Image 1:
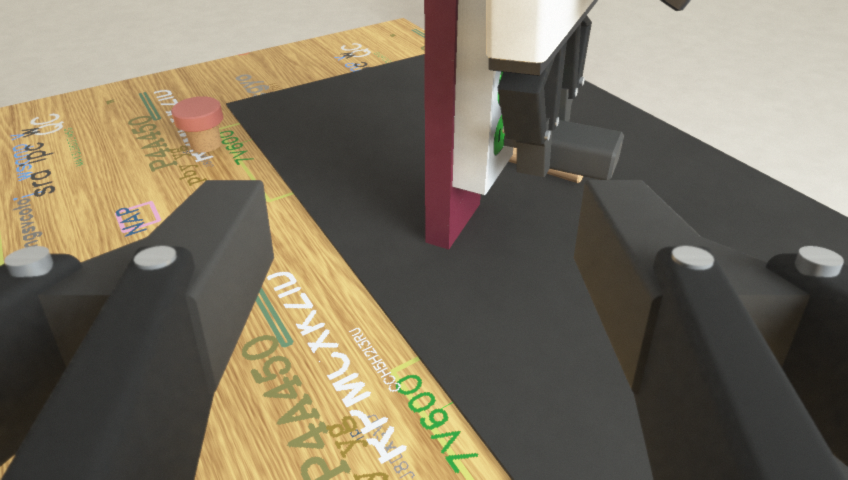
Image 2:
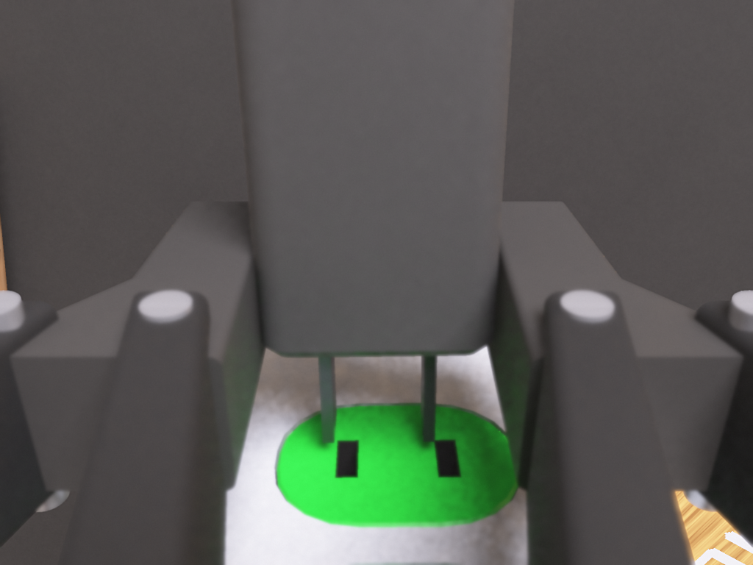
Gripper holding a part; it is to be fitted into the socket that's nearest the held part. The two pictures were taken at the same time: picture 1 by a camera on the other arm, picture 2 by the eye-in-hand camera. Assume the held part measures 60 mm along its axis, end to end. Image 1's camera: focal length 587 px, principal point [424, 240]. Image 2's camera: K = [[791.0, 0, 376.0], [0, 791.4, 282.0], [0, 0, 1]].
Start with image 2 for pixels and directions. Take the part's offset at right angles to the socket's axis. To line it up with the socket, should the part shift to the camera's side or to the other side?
the camera's side

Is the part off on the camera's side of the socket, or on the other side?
the other side

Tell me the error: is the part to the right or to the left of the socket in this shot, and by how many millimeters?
To the left, 2 millimeters

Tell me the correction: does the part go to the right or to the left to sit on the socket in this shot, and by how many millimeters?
To the right, 2 millimeters

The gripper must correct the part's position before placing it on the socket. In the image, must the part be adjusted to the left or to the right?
To the right
